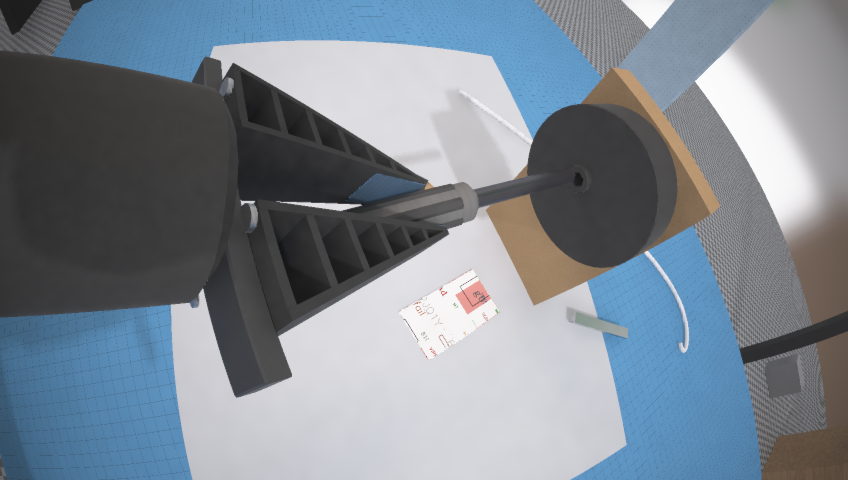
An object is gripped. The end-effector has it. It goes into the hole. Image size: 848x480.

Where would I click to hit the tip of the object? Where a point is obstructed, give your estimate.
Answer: (570, 174)

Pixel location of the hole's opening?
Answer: (577, 179)

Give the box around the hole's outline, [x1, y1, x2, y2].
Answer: [571, 172, 583, 186]

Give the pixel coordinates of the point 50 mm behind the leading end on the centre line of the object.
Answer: (502, 191)

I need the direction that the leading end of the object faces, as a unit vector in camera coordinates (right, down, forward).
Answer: [0.88, -0.27, 0.39]

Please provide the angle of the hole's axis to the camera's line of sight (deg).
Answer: 39°

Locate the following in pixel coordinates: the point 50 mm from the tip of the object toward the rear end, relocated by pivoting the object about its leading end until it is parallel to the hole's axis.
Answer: (503, 192)

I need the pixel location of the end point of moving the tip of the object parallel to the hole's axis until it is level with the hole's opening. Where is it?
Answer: (576, 172)

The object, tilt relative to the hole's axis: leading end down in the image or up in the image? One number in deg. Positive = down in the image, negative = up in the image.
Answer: 0

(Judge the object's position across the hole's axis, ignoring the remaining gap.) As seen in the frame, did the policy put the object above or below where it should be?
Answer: Above

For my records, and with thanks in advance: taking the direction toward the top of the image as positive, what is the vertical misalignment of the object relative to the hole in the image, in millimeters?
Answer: +4 mm

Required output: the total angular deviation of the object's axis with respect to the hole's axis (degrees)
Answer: 1°
